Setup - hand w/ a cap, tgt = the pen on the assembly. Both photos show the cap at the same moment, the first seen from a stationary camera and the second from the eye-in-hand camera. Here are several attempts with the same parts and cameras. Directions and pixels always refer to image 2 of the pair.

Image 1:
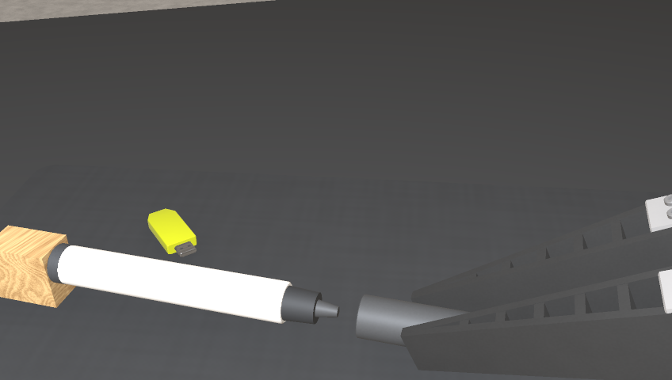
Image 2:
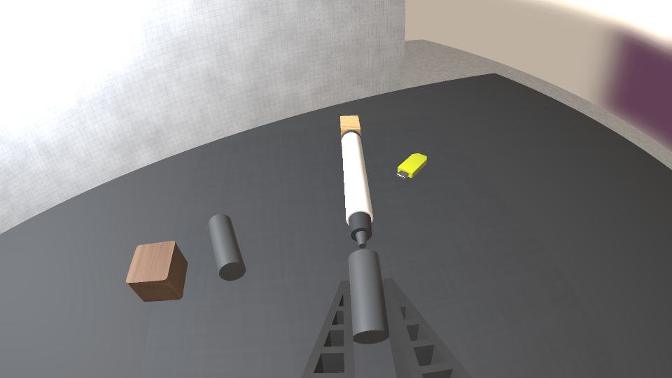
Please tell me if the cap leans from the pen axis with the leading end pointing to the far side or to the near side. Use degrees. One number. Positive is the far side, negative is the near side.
0.0

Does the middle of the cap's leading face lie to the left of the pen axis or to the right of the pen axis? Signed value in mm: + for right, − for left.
0.0

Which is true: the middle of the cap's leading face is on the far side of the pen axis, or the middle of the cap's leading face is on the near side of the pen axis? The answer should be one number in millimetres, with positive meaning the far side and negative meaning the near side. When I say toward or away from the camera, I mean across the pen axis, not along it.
0.0

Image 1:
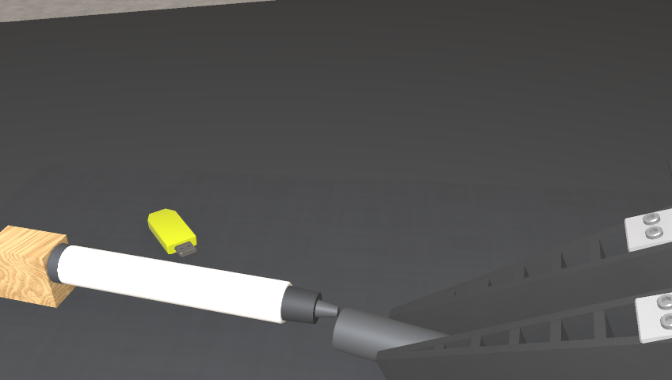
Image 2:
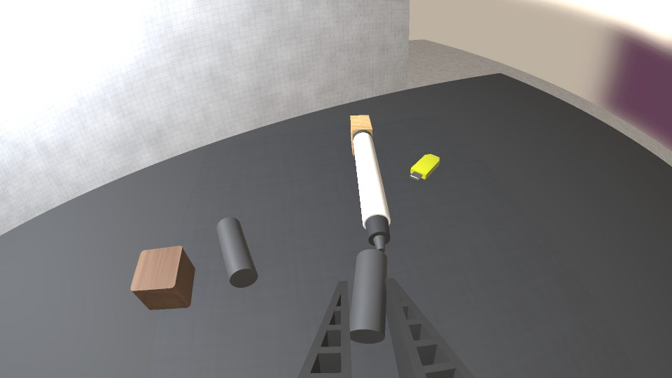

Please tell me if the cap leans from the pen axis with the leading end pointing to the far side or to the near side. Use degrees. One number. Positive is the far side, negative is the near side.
+2.0

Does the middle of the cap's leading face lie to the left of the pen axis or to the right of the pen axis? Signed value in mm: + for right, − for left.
-5.4

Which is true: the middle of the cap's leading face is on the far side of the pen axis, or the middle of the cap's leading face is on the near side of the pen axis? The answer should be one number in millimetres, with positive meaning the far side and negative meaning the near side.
+2.7

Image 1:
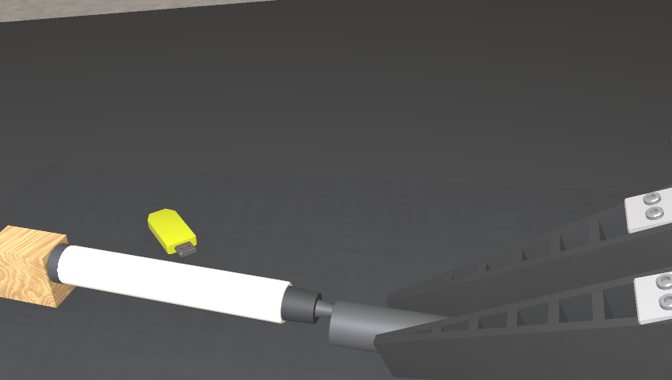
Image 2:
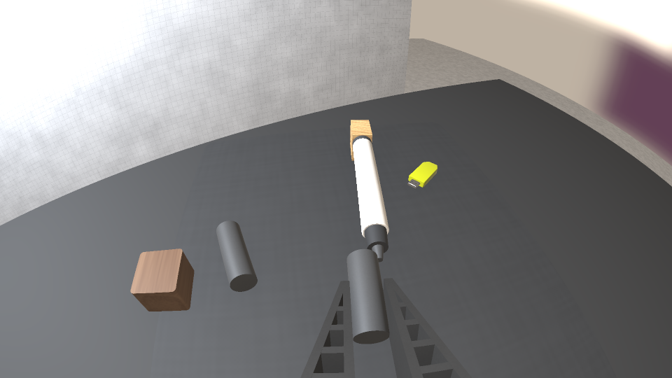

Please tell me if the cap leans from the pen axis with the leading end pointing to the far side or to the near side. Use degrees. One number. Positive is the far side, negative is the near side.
+0.1

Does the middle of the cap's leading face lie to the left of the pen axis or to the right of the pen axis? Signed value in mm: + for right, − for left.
-9.1

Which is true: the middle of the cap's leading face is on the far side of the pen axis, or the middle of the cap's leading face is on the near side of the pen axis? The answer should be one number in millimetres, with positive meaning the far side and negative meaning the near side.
-4.9

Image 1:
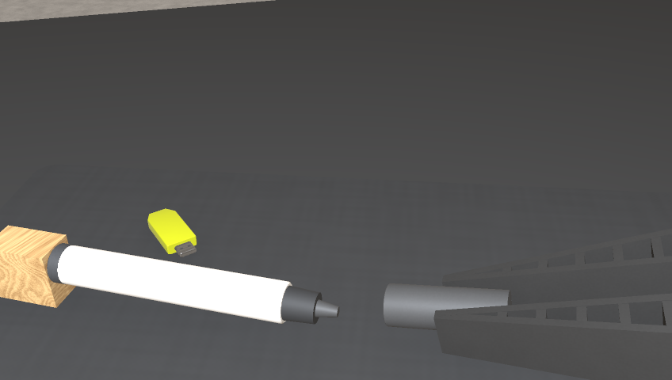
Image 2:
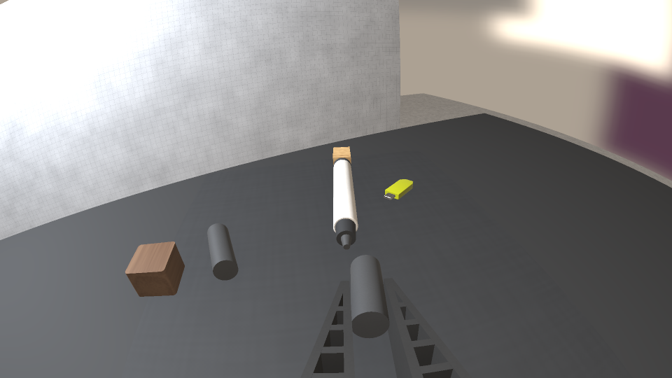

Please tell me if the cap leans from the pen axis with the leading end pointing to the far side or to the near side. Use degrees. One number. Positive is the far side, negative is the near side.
+9.4

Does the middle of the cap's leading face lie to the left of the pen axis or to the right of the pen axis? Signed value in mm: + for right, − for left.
+9.7

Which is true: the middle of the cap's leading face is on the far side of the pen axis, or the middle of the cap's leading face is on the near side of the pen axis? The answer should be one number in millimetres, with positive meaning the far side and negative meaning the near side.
+1.4
